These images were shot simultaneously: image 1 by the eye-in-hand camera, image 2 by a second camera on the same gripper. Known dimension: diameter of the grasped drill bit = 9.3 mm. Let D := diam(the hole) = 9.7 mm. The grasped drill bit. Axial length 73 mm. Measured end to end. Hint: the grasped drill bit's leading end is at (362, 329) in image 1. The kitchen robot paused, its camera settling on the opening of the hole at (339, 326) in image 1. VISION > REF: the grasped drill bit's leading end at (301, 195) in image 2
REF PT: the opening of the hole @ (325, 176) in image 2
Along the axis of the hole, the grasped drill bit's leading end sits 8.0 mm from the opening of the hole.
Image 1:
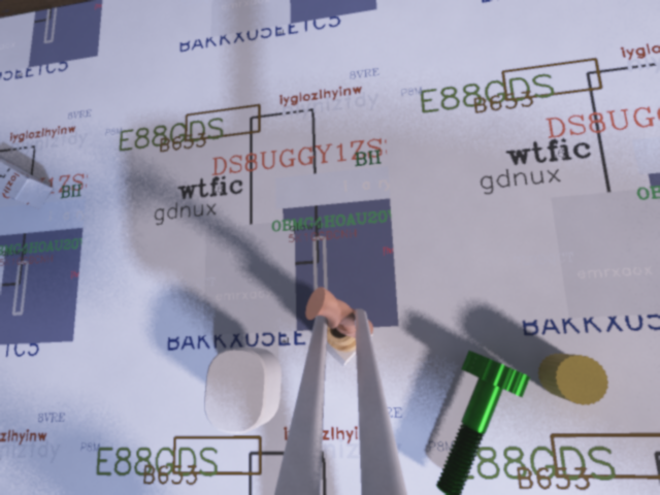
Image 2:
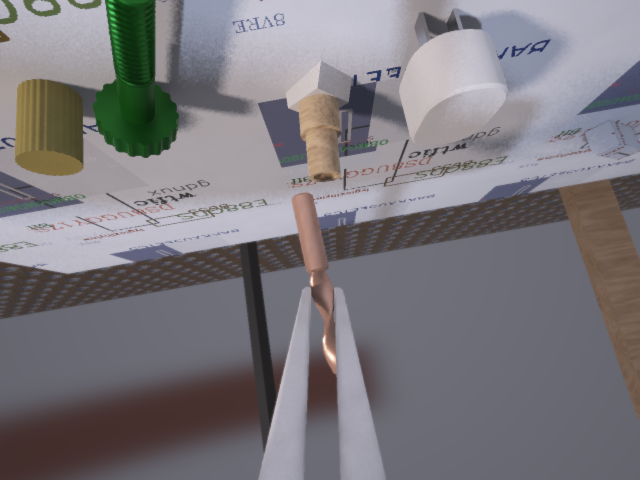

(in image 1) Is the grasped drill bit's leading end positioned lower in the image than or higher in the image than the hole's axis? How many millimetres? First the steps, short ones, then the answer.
Leading end at (362, 329), hole at (339, 326)
Gap along the axis ≈ 8.0 mm
Pushed straight in, it lands at (363, 331)
Its miss has a component of 4.8 px down in the image
Scale that way ≈ 2.3 px/mm
Offset = 4.8 / 2.3 = 2.1 mm
Answer: lower, 2.1 mm

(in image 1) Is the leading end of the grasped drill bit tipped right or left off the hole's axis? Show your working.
Leading end at (362, 329)
50 mm back along its center line: (335, 314)
If it were straight, that would be at (355, 311)
The difference has a component of 20.3 px left
At about 3.2 px/mm, that's 20.3 / 3.2 = 6.3 mm
Its tail end leans asin(6.3 / 50) = 7° that way, so its leading end points right
Answer: right
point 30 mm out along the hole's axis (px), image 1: (331, 317)
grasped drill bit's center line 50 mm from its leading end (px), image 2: (327, 314)
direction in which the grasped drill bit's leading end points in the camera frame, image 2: [-0.21, -0.96, 0.16]
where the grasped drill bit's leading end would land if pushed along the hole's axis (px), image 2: (300, 177)

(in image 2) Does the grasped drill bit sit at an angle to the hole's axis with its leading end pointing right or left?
left

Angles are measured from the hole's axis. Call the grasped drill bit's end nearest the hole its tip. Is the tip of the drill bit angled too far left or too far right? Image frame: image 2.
Too far left

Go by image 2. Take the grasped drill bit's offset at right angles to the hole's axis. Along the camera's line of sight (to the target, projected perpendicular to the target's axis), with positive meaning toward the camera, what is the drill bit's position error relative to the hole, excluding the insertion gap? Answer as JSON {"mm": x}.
{"mm": 2.0}

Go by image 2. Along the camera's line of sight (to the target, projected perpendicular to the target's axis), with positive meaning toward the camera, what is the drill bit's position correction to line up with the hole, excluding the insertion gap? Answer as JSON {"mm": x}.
{"mm": -2.0}
